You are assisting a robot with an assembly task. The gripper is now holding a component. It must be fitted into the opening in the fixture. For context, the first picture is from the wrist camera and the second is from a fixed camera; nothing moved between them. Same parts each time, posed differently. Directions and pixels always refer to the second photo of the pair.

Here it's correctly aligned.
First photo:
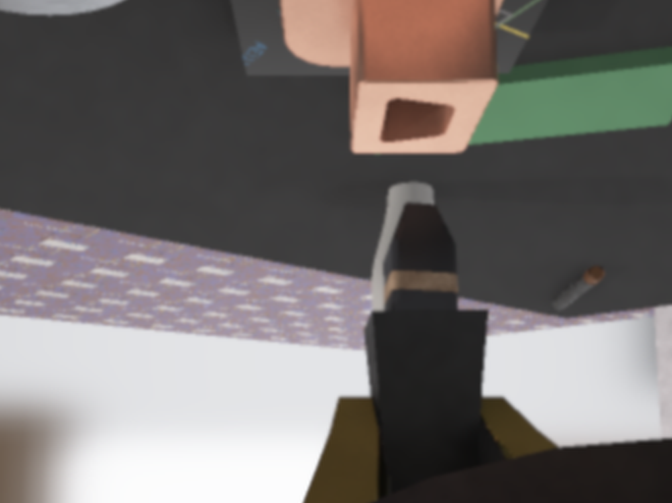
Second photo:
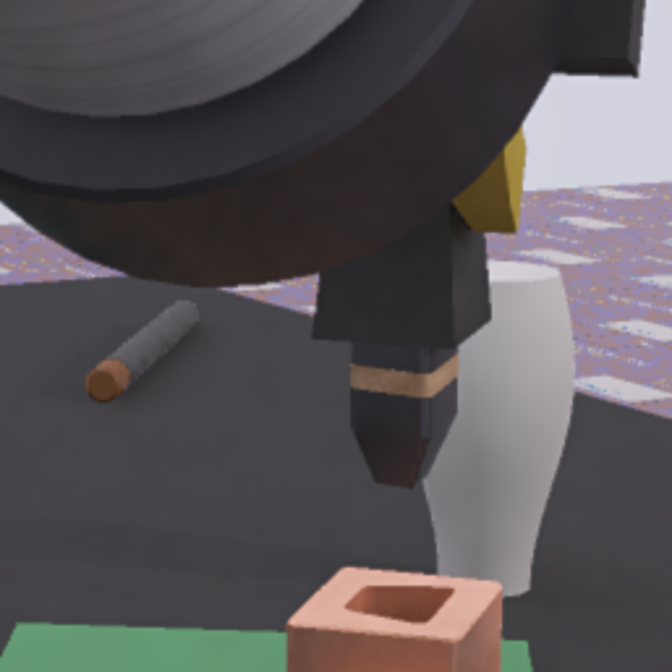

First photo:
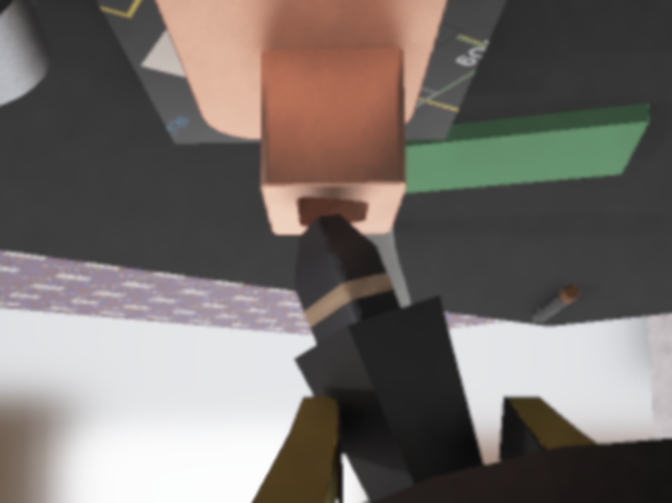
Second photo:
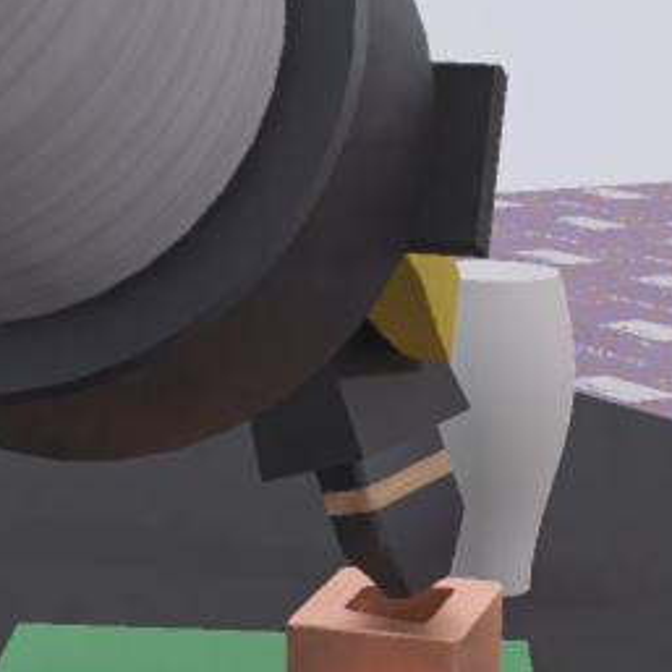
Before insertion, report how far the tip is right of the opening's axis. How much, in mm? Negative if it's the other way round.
2.7

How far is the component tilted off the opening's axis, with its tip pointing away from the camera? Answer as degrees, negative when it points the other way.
-5

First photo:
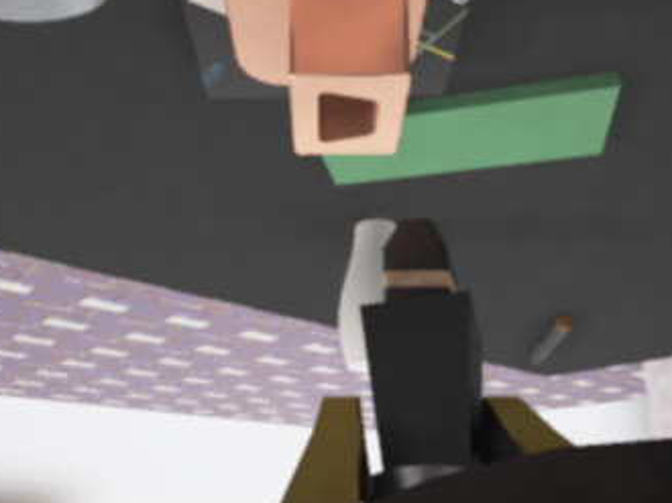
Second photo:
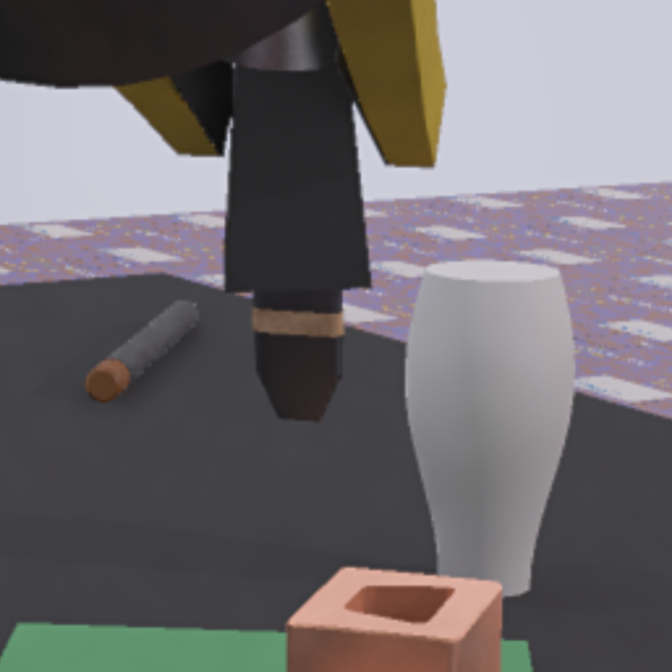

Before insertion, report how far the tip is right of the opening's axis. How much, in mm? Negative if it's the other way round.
-15.3

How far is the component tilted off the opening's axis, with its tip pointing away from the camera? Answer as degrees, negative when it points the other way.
8

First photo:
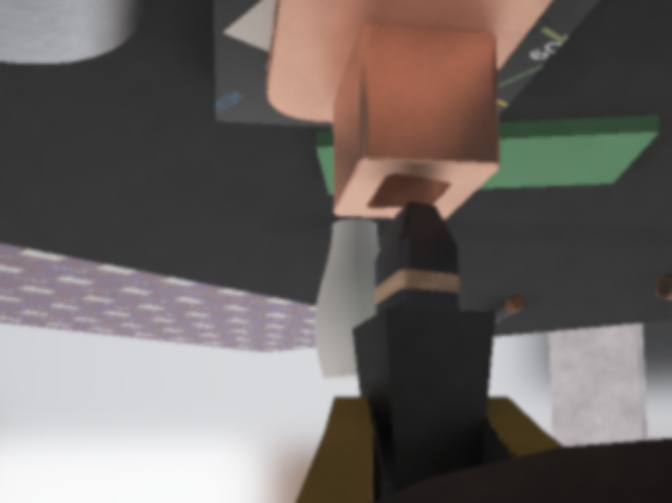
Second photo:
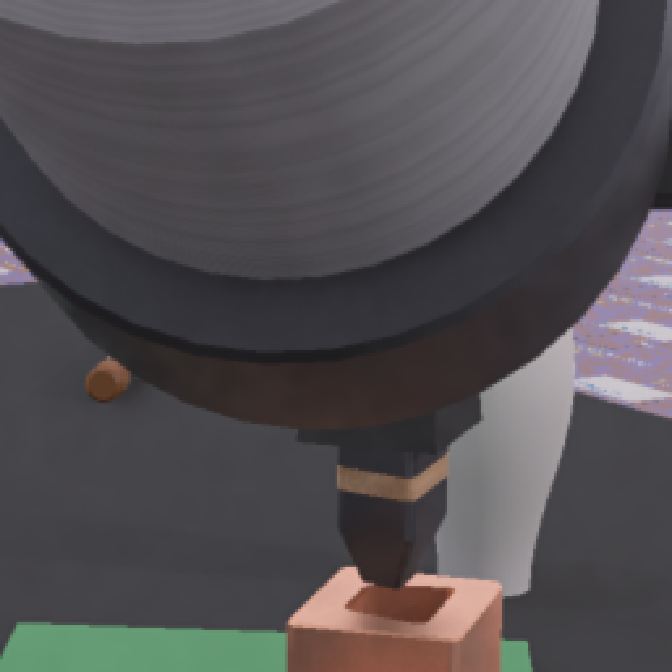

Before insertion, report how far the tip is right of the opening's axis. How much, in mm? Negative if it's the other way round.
-1.5

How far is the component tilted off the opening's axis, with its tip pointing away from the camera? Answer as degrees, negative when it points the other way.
0

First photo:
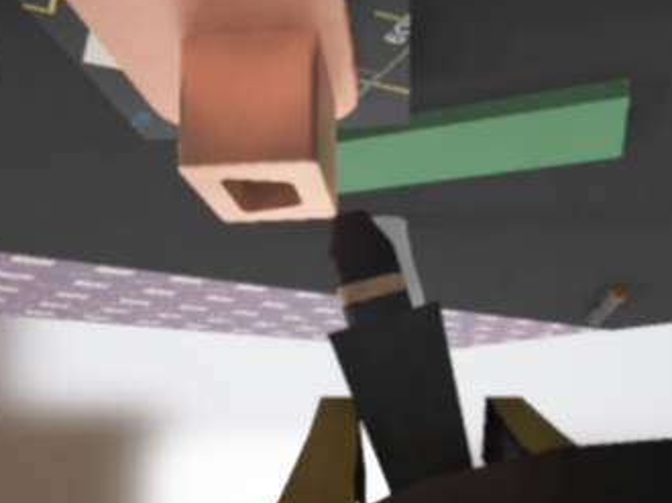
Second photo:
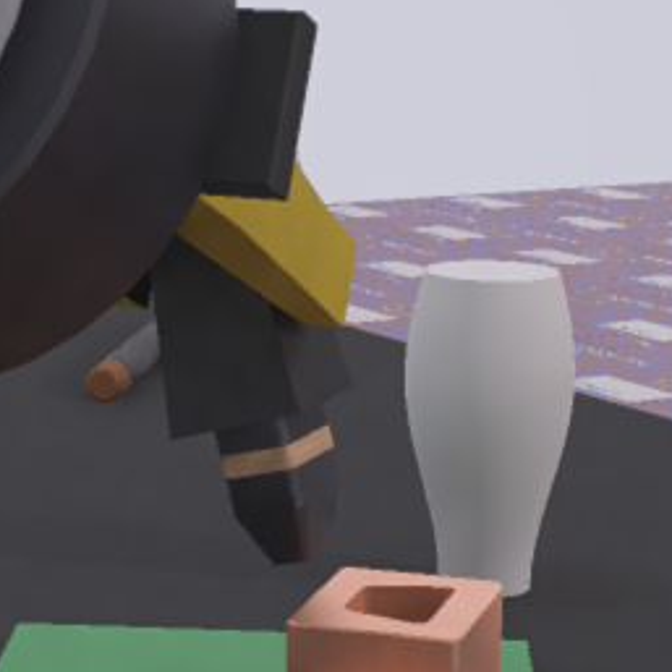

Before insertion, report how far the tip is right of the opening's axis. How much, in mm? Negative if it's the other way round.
-15.0

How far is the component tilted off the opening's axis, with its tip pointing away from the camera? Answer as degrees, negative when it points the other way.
-6
